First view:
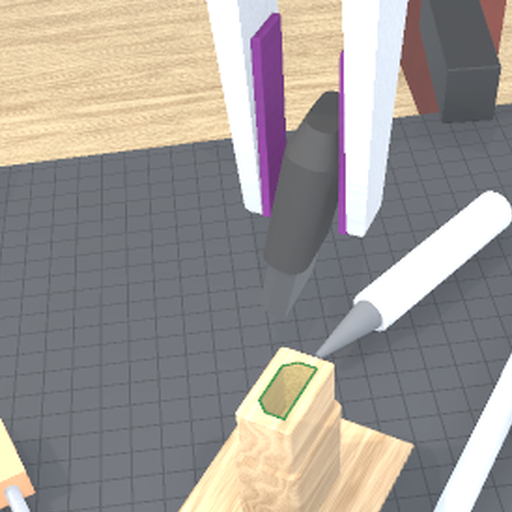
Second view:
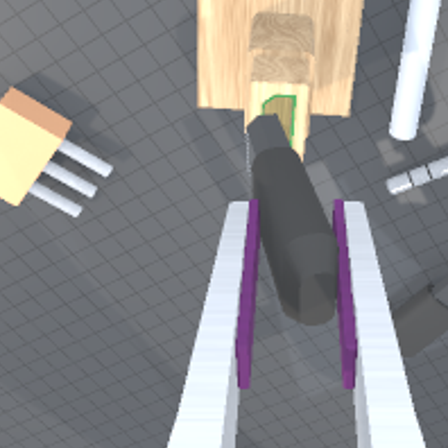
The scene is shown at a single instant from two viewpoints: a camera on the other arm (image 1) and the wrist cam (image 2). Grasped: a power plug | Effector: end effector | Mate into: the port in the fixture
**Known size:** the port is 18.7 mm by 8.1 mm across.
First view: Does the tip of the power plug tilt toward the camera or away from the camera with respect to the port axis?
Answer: away
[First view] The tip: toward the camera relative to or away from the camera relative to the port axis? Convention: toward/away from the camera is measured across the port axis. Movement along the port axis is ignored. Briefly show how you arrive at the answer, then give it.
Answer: The first view: tip at (284,289), port at (285,388)
The second view: tip at (261,146), port at (277,125)
Let g be the gap along the axis, d the offset away from the first view's camera, and s the offset to the right in the first view
s ≈ 1.1 mm
In the first view it looks 24.7 mm out along the axis: 0.66 g + 0.75 d = 24.7
In the second view it looks 5.4 mm out along the axis: 0.5 g - 0.76 d - 0.42 s = 5.4
Solving: g = 26.4 mm, d = 9.7 mm
Answer: away
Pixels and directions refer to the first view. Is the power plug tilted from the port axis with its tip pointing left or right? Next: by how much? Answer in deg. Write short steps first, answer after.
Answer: Tip at (284,289)
50 mm back along its center line: (325,129)
If it were straight, that would be at (274,110)
The difference has a component of 49.2 px right
At about 4.87 px/mm, that's 49.2 / 4.87 = 10.1 mm
Its rear end leans asin(10.1 / 50) = 12° that way, so its tip points left
Answer: left, 12°
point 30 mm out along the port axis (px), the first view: (280,306)
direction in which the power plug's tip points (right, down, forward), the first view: [-0.13, 0.50, 0.85]
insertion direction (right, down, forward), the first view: [0.08, 0.60, 0.79]
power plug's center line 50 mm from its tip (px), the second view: (312,283)
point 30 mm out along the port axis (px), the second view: (274,184)
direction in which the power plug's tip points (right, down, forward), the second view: [-0.23, -0.51, 0.83]
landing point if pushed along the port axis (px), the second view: (265,97)
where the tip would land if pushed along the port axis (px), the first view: (288,361)
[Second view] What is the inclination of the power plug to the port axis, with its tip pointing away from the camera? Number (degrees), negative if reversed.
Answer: 0
